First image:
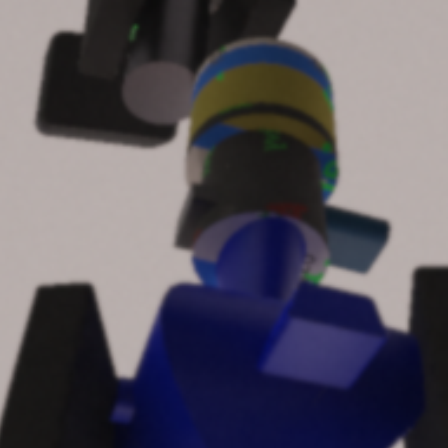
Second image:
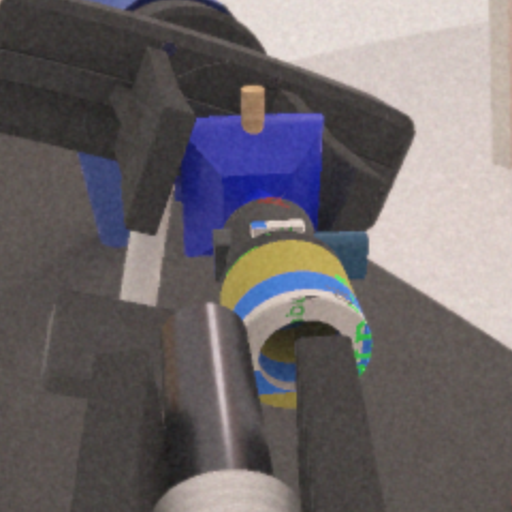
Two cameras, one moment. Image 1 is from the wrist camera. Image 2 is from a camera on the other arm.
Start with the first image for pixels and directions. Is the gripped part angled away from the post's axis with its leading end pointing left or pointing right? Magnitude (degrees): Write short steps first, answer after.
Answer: Leading end at (263, 93)
50 mm back along its center line: (258, 349)
If it were straight, that would be at (262, 355)
The difference has a component of 4.2 px left
At about 8.36 px/mm, that's 4.2 / 8.36 = 0.5 mm
Its rear end leans asin(0.5 / 50) = 1° that way, so its leading end points right
So: right, 1 deg
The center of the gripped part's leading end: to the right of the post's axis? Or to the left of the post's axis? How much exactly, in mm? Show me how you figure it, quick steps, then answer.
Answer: Leading end at (263, 93), post at (162, 93)
Gap along the axis ≈ 0.4 mm
Pushed straight on, it lands at (263, 92)
Its miss has a component of 100.5 px right
Scale that way ≈ 6.36 px/mm
Offset = 100.5 / 6.36 = 15.8 mm
So: right, 15.8 mm
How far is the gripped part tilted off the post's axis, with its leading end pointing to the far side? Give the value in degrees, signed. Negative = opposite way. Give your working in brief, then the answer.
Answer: Leading end at (263, 93)
50 mm back along its center line: (258, 349)
If it were straight, that would be at (262, 355)
The difference has a component of 5.6 px to the near side
At about 4.79 px/mm, that's 5.6 / 4.79 = 1.2 mm
Its rear end leans asin(1.2 / 50) = 1° that way, so its leading end points to the far side
So: 1
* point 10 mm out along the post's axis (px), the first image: (157, 134)
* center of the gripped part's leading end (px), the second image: (303, 356)
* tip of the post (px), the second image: (203, 338)
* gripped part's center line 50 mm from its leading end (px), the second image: (257, 205)
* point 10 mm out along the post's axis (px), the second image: (199, 299)
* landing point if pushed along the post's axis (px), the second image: (303, 358)
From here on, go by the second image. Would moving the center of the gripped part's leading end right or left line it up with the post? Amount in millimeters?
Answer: left, 14.0 mm
